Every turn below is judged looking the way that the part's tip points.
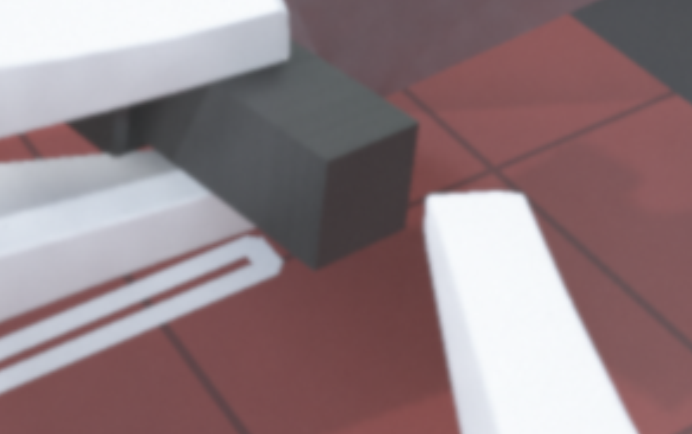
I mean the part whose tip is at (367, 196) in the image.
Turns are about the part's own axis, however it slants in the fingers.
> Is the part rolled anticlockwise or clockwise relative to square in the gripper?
Anticlockwise
